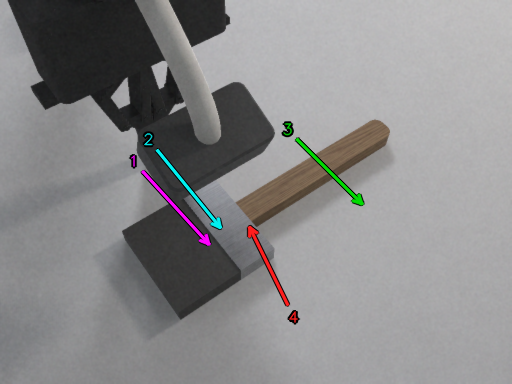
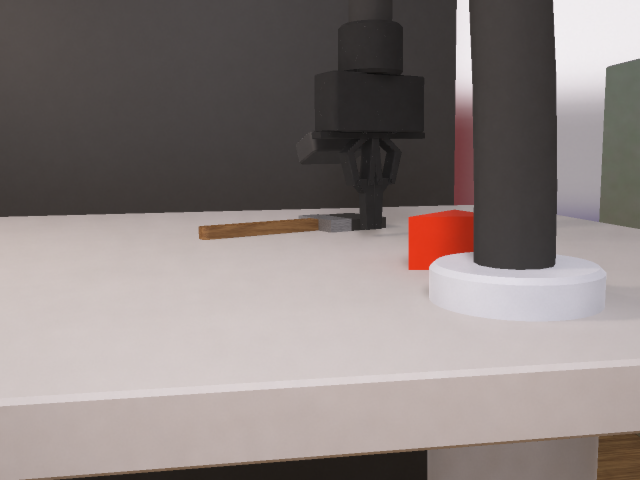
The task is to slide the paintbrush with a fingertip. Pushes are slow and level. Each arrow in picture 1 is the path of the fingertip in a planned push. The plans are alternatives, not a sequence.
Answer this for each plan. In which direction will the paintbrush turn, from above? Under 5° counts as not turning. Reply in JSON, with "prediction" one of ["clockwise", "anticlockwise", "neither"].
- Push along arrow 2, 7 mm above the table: {"prediction": "anticlockwise"}
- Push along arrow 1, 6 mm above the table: {"prediction": "anticlockwise"}
